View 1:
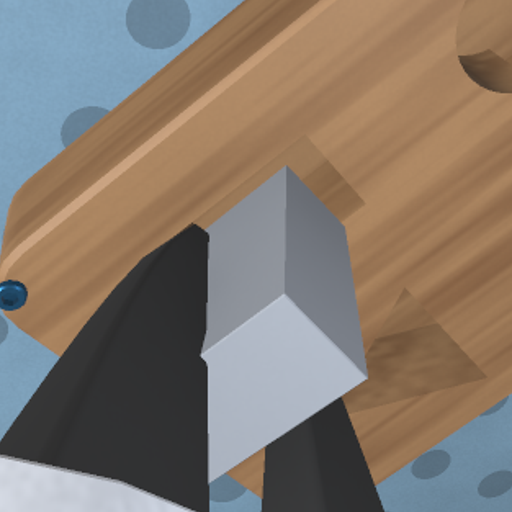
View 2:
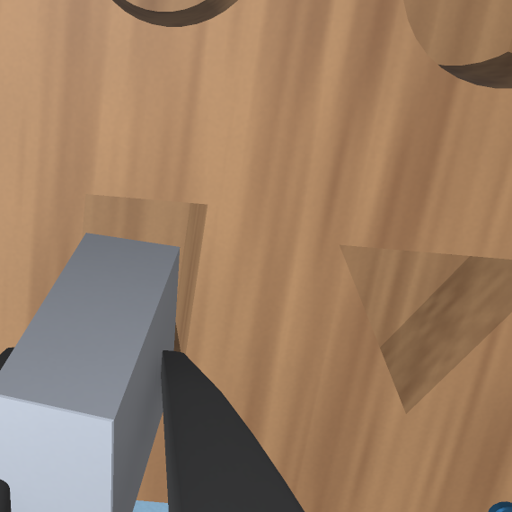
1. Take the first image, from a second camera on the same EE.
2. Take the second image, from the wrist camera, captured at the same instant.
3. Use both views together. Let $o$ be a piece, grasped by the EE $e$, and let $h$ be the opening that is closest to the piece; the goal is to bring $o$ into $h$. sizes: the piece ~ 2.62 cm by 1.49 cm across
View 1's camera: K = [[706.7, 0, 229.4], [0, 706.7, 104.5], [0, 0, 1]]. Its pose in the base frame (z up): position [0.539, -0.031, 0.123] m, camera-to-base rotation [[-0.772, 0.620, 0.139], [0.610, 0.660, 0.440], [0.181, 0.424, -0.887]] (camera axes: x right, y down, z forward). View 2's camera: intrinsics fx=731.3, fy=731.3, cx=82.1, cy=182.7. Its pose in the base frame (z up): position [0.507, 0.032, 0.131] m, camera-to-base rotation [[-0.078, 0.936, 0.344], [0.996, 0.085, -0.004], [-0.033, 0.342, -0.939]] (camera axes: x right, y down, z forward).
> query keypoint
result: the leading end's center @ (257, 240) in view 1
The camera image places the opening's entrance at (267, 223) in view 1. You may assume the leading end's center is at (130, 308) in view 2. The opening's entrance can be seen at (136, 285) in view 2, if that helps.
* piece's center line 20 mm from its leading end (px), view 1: (251, 308)
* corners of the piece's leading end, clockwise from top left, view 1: (173, 254), (286, 164), (345, 226), (230, 311)
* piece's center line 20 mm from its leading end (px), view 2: (95, 390)
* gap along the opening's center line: 3 mm
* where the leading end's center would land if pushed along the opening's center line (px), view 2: (130, 298)
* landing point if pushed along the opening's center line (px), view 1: (253, 229)
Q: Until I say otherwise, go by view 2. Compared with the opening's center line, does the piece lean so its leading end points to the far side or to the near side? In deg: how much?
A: 5° to the near side
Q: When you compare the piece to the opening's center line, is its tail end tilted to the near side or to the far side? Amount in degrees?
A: 5° to the far side
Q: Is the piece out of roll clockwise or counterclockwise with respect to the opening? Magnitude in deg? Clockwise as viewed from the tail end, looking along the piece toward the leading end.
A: 4° counterclockwise
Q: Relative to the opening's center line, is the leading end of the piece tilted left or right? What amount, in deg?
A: 16° right
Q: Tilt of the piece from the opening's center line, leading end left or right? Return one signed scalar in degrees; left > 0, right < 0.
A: -16
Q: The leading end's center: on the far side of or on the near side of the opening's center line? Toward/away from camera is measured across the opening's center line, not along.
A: far side
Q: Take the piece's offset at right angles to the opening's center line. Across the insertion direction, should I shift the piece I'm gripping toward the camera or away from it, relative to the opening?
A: I should shift it toward the camera.
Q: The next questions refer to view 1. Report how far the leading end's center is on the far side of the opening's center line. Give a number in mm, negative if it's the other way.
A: 0
